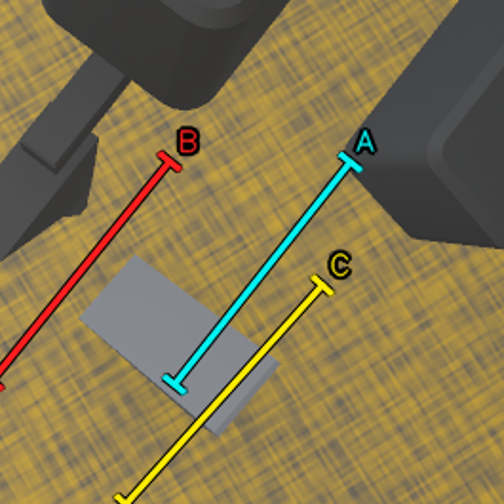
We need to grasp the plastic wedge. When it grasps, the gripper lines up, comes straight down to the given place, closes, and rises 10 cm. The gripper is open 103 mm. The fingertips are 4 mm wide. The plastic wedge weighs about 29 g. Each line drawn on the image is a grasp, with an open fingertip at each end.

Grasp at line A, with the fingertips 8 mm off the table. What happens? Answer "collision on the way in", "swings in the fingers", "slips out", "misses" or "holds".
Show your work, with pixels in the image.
Open fingertips: [174, 384] and [350, 162]
Way in: a finger hits the plastic wedge at [182, 391].
Answer: collision on the way in
